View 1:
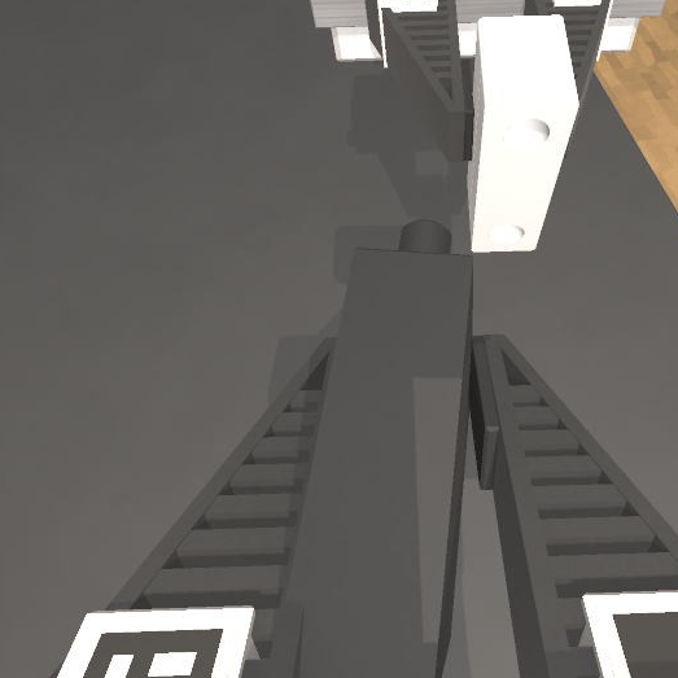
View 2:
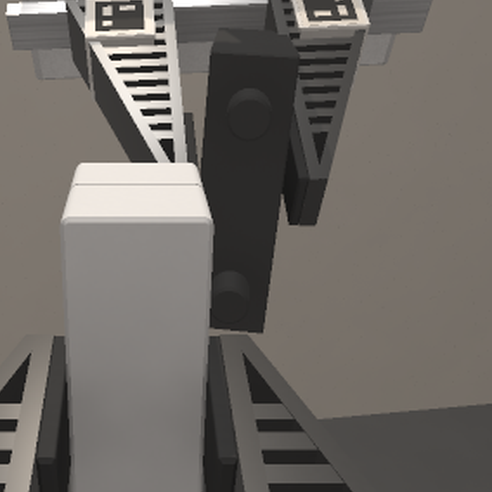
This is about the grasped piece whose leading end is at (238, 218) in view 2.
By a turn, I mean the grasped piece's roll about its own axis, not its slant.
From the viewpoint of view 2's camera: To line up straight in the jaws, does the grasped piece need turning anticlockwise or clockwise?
anticlockwise
